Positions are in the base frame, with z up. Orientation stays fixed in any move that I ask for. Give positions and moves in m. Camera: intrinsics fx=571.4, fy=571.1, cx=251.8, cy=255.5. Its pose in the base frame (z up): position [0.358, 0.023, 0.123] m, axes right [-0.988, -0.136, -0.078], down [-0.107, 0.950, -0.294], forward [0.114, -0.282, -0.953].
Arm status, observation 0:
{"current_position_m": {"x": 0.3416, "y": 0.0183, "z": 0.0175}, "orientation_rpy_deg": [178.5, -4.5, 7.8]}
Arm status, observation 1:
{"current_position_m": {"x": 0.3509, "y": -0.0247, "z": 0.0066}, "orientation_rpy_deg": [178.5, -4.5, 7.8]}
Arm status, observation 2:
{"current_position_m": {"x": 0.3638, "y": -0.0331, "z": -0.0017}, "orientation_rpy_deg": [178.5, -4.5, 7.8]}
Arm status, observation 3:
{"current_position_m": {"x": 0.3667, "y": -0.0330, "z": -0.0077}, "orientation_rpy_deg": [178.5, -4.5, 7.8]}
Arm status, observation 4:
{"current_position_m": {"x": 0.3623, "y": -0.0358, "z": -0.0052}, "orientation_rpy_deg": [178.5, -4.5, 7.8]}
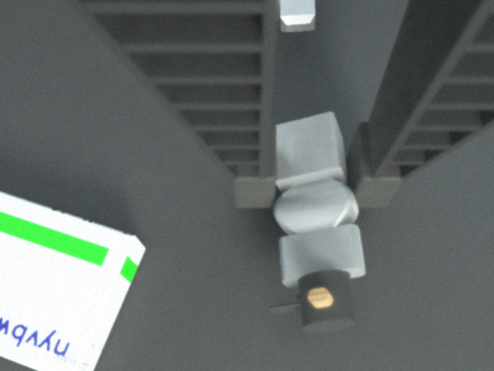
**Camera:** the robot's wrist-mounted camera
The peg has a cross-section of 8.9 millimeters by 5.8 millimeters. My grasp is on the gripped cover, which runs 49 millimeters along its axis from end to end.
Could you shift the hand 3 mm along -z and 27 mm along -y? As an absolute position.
{"x": 0.3623, "y": -0.0628, "z": -0.0082}
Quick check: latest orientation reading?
[178.5, -4.5, 7.8]
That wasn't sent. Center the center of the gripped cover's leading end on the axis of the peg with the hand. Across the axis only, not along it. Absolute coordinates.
{"x": 0.3634, "y": -0.0356, "z": -0.0045}
